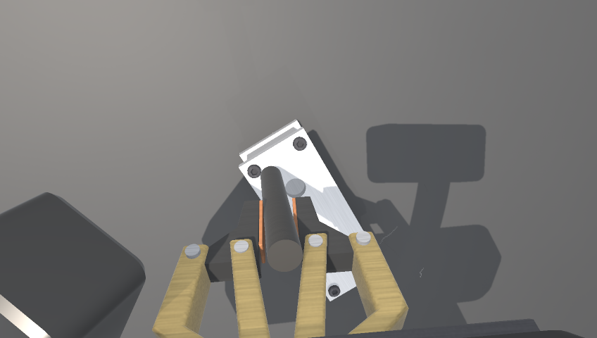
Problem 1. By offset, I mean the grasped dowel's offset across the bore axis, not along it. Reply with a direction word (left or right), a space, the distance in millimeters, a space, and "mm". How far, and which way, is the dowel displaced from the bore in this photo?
left 10.0 mm
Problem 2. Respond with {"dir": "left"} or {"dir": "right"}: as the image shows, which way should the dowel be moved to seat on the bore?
{"dir": "right"}
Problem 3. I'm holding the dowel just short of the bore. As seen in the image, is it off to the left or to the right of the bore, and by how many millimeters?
To the left, 10.0 mm
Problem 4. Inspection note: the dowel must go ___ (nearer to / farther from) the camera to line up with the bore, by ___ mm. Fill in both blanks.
Farther from, 12.6 mm
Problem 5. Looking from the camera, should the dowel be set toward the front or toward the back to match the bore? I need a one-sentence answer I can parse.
It should be set toward the back.
